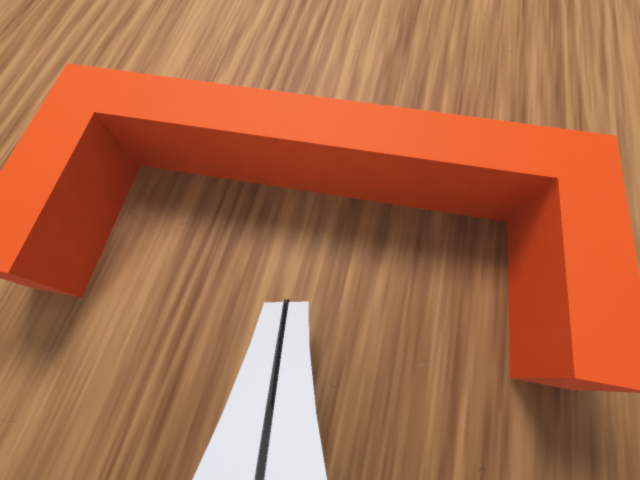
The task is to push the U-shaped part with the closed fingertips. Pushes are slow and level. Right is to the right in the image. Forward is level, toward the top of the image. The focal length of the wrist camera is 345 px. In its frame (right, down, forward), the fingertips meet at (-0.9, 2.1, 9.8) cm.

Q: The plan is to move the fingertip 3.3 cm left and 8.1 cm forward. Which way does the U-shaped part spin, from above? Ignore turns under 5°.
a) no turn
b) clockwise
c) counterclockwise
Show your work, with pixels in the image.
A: The push goes from (288, 314) to (208, 96).
In the image, it goes mostly up.
The center of mass is at (312, 181). Projected to the push's height, it's at (313, 192).
The push's line passes left of the center of mass.
Pushing up, left of the center of mass, turns it clockwise.
Answer: b

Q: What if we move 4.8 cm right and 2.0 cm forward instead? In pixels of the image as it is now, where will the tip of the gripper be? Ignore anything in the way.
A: (447, 246)

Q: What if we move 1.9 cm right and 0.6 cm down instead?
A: (353, 318)

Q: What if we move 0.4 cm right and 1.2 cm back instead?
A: (301, 358)

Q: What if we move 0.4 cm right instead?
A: (301, 314)

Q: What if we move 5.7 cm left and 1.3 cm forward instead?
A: (100, 271)
